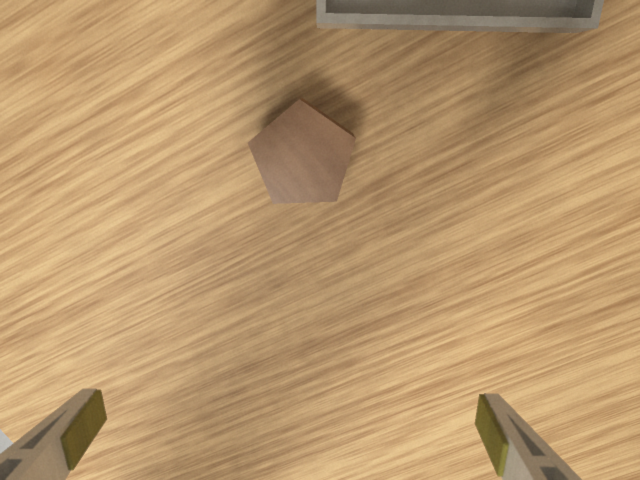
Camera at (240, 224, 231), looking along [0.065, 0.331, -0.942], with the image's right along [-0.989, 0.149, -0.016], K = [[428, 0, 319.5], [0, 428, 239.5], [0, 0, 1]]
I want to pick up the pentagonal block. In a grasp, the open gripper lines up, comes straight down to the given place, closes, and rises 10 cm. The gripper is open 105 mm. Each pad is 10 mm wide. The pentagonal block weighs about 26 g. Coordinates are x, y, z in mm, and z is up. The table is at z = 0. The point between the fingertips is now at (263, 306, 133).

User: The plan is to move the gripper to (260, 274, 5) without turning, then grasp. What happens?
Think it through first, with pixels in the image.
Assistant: Open fingertips: (207, 189) and (402, 190)
Their height above the table: 5 mm
Way in: clear.
The fingers overlap it by 20 mm from their tips.
Width at the pads: 35 mm
Once gripped, the pads press on it about 20° from head-on.
Weight: about 26 g
Center of mass: (303, 154), 20 mm horizontally from the middle of where it's gripped
The pads can hold that.
Answer: It's held firmly, and lifts cleanly.
